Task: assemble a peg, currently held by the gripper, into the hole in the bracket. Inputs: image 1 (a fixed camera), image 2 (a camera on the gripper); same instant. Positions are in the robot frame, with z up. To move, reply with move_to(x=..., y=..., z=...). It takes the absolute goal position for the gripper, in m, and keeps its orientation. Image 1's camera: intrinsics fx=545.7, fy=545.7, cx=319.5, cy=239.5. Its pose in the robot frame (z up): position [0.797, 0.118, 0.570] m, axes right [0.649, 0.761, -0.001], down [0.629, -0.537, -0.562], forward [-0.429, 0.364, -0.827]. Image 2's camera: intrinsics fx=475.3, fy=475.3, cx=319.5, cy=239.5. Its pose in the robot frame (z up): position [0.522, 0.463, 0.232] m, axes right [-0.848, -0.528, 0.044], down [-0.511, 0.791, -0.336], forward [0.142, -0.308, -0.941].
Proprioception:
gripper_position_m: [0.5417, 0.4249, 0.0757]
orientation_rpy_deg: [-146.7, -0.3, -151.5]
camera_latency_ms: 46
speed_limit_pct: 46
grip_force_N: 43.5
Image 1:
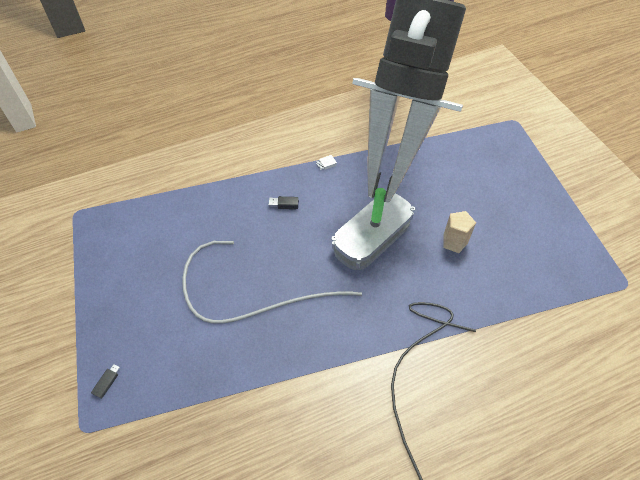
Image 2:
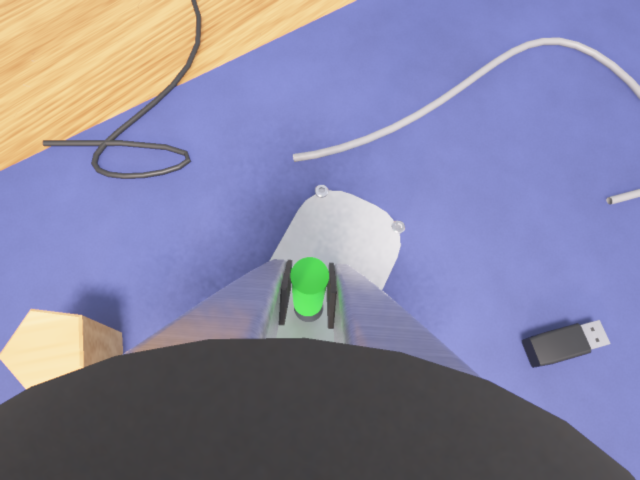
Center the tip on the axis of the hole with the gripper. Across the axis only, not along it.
move_to(x=0.5409, y=0.4252, z=0.0757)

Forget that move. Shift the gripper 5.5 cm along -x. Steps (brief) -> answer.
Now at [0.5417, 0.4249, 0.0757]
Move by [-0.0550, 0.0000, 0.0000]
x: 0.5417 - 0.0550 = 0.4867
y: 0.4249 + 0.0000 = 0.4249
z: 0.0757 + 0.0000 = 0.0757
Answer: move_to(x=0.4867, y=0.4249, z=0.0757)
